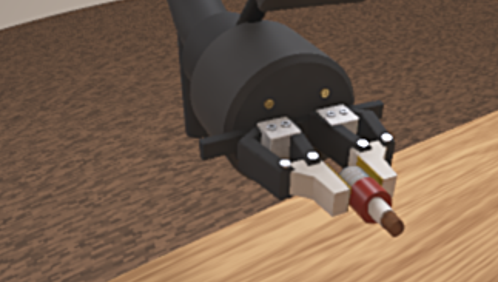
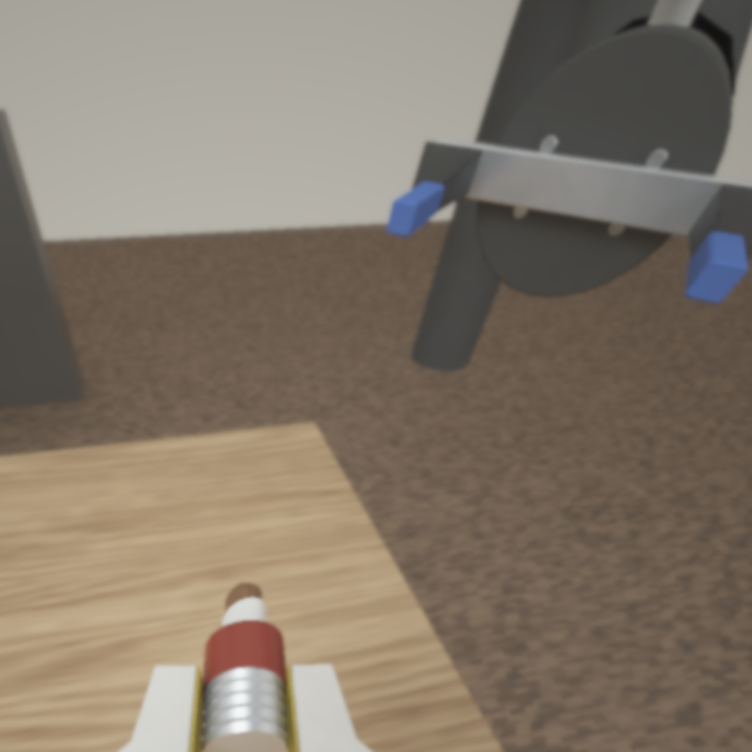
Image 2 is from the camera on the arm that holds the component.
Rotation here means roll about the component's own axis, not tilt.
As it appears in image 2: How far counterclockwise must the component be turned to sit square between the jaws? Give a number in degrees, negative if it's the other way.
30
